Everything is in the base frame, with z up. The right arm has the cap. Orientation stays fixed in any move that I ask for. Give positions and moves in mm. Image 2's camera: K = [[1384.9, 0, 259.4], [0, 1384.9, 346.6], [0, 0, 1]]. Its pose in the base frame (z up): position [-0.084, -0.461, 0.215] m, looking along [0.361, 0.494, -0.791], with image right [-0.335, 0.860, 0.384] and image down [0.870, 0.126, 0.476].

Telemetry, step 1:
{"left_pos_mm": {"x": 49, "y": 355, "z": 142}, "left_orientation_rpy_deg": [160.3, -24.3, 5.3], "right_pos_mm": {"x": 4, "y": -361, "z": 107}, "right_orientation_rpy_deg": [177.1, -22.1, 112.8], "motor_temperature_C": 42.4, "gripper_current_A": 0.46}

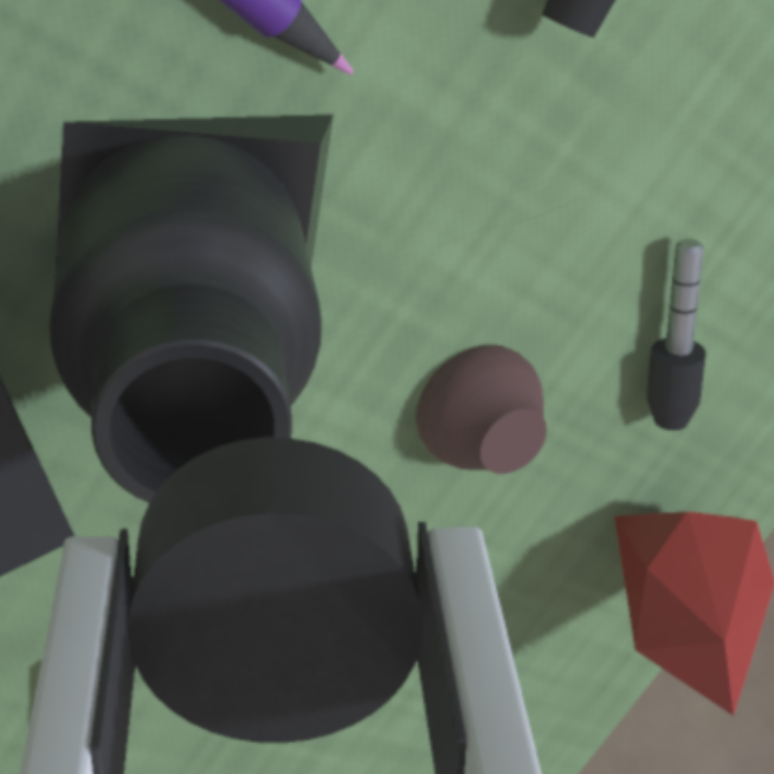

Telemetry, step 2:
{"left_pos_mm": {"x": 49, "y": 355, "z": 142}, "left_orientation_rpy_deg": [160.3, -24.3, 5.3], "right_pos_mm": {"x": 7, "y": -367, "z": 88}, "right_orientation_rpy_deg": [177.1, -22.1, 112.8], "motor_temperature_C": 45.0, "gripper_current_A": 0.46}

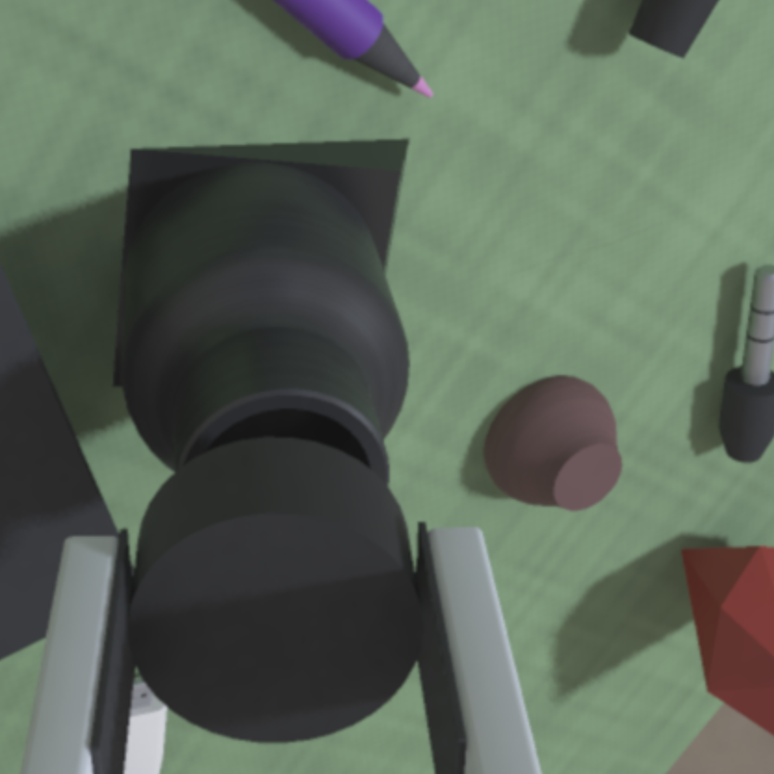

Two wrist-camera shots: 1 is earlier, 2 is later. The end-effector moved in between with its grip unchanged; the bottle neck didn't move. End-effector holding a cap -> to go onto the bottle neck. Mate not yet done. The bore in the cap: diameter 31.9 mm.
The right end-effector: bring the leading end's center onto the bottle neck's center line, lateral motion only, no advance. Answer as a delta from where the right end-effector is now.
{"x": -3, "y": 1, "z": 1}
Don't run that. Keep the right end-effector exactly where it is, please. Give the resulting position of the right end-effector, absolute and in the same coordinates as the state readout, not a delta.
{"x": 7, "y": -367, "z": 88}
